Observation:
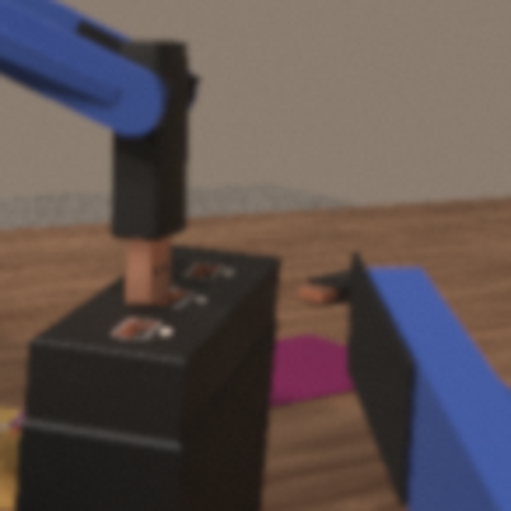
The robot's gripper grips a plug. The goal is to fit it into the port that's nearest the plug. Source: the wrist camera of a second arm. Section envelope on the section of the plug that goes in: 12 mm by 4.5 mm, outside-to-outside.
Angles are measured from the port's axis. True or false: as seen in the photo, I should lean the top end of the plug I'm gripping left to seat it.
False
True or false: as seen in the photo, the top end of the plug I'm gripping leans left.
True
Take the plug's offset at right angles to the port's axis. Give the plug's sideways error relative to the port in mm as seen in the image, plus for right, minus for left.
-4.7 mm
